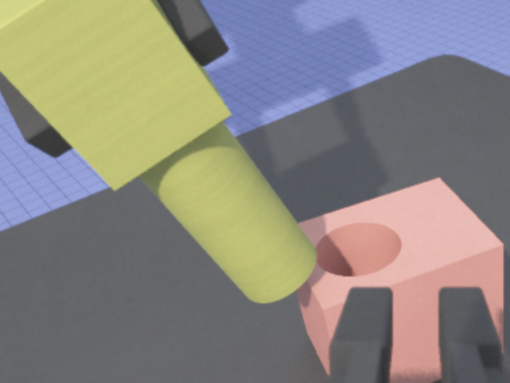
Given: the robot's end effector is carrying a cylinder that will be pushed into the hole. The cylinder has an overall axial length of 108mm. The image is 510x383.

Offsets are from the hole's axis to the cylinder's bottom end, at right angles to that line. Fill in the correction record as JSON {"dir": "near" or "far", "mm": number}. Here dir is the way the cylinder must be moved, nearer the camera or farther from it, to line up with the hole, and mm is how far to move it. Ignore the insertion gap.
{"dir": "far", "mm": 11.4}
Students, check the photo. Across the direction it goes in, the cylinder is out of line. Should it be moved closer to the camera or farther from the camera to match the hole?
Farther
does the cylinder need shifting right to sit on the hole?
yes
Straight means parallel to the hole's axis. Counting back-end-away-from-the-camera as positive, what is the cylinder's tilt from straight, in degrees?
-2 degrees
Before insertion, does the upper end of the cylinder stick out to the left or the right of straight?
left
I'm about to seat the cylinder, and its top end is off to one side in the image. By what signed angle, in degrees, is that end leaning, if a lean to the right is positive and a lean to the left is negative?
-19°
